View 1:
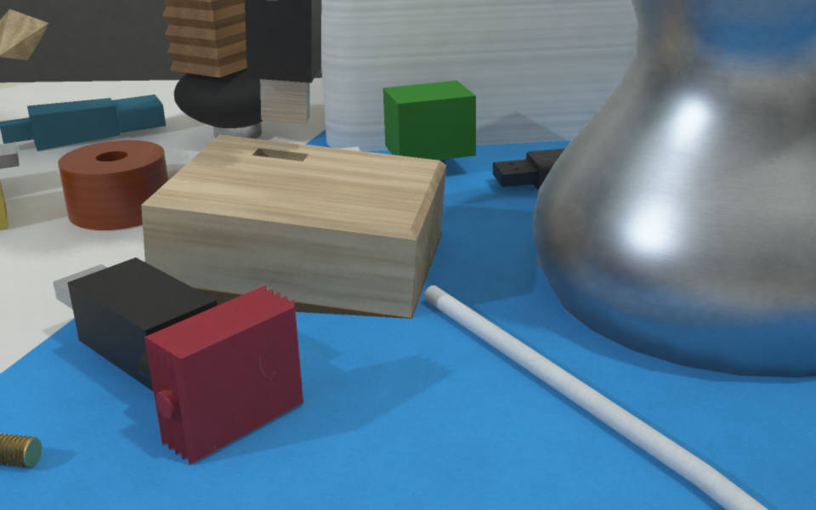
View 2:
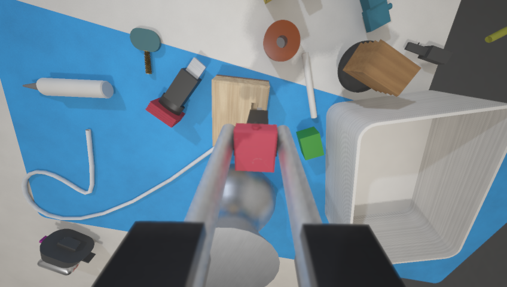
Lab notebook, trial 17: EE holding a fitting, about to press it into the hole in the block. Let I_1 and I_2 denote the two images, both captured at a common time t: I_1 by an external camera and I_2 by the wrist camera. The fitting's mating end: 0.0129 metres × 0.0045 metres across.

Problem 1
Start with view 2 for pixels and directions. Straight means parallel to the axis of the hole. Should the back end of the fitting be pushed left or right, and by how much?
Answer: Right, 3°

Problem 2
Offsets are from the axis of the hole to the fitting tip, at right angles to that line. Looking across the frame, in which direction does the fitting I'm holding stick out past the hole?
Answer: To the right.
